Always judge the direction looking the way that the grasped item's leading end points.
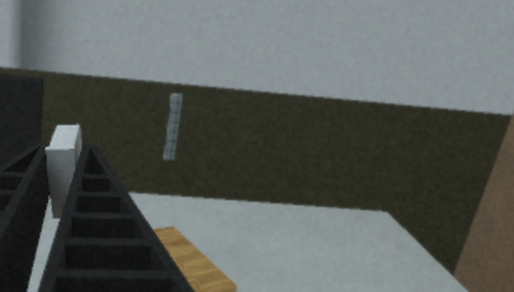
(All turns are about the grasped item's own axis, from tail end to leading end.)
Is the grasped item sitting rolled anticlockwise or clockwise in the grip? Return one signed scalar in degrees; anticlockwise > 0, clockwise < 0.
3.4
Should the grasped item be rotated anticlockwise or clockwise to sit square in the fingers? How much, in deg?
3.4° clockwise
